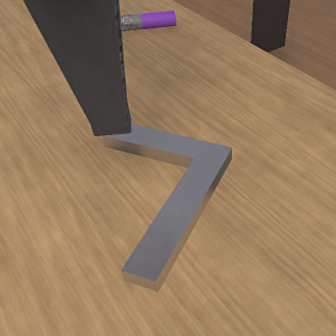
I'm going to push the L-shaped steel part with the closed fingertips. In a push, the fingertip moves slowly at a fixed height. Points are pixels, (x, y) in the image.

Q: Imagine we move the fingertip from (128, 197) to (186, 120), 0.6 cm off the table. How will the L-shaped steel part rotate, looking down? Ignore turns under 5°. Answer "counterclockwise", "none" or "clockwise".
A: clockwise
